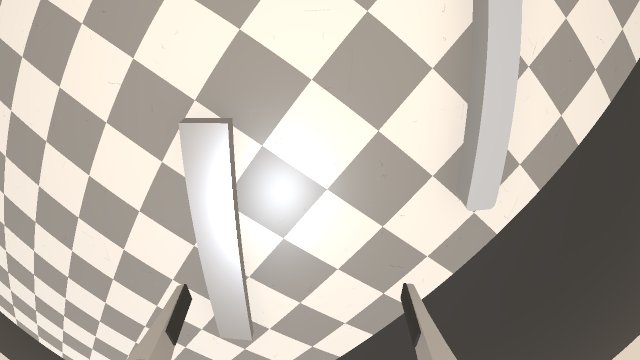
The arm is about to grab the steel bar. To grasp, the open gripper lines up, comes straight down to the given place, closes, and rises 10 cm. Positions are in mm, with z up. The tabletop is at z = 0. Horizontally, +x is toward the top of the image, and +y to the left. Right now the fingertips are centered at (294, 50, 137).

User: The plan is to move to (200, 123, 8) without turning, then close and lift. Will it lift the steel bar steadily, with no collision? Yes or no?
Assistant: Yes

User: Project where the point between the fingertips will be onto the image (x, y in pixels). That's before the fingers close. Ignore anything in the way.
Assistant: (223, 256)

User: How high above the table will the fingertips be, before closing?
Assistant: 8 mm

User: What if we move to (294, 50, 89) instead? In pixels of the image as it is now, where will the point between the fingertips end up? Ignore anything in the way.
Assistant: (298, 219)

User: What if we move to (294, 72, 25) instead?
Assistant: (269, 164)

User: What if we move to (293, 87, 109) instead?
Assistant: (211, 248)

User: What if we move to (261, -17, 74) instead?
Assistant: (414, 249)
